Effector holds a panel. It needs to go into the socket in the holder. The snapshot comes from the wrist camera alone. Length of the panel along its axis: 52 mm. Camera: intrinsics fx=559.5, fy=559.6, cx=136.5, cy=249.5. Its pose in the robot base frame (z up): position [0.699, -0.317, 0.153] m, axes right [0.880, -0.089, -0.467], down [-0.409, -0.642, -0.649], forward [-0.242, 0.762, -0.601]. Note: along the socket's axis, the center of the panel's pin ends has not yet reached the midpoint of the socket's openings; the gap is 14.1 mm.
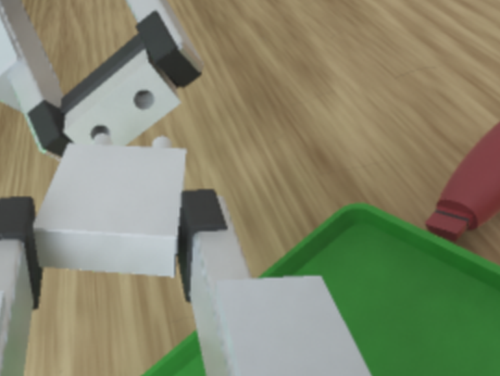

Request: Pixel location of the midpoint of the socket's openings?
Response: (121, 117)

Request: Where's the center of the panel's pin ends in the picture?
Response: (132, 142)

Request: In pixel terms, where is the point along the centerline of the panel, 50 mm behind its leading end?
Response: (106, 247)

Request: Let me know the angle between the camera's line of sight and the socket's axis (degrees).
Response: 24°

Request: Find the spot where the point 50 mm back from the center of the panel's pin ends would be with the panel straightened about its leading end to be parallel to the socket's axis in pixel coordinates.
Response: (144, 240)

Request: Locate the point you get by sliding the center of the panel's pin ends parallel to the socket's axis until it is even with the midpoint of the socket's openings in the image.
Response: (130, 123)

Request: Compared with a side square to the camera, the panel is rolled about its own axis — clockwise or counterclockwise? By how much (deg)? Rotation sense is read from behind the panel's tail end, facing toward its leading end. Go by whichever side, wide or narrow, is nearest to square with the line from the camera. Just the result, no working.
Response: Counterclockwise, 14°

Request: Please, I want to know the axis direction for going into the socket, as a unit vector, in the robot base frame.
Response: [0.00, 1.00, -0.06]

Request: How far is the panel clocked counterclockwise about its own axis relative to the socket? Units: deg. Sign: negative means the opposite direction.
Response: -38

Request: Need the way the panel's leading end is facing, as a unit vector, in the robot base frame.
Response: [0.17, 0.98, -0.11]

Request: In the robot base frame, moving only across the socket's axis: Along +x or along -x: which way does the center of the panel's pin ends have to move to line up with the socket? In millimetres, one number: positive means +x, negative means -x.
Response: -1

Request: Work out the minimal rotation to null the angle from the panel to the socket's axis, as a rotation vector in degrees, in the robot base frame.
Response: [3, 1, 10]

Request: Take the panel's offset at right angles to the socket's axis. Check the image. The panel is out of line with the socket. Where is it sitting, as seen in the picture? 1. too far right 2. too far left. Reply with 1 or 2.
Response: 1

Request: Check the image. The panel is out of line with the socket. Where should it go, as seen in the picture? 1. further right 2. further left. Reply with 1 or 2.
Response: 2

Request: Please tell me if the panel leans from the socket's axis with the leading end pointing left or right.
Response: Right

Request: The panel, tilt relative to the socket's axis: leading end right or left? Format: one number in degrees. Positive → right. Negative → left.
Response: 10

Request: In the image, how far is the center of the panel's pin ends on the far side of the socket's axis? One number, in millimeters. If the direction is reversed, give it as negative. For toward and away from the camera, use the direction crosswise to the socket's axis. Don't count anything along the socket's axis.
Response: 2

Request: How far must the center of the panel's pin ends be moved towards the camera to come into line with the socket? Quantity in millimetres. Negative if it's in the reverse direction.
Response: 2

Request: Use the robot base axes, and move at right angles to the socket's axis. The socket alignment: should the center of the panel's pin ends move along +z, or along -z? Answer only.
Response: +z

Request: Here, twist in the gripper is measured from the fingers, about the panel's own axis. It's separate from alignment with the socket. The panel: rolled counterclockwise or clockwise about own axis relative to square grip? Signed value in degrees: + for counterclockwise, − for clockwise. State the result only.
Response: 0

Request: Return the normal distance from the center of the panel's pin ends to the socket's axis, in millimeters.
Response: 3 mm

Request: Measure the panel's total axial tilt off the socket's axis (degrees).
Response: 10°
